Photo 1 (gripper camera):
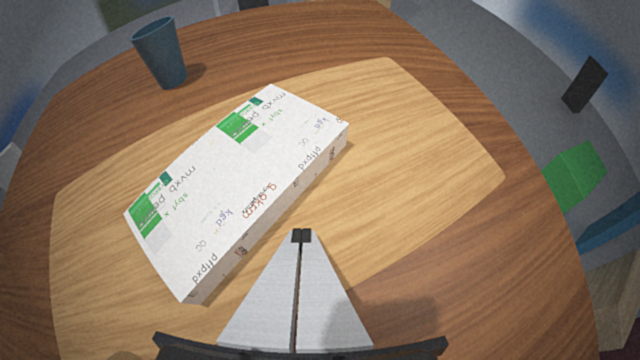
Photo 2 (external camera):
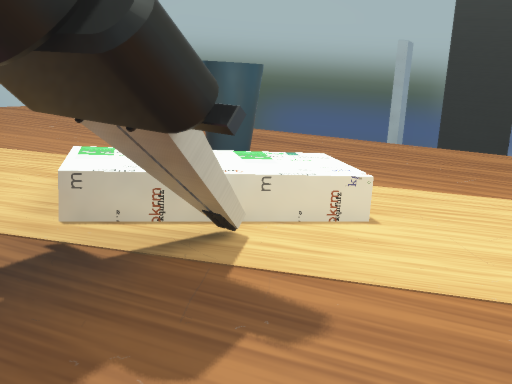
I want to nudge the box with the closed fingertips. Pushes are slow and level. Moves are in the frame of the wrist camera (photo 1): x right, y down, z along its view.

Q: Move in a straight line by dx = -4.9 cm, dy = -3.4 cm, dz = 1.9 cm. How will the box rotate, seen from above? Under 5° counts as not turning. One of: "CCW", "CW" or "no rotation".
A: no rotation
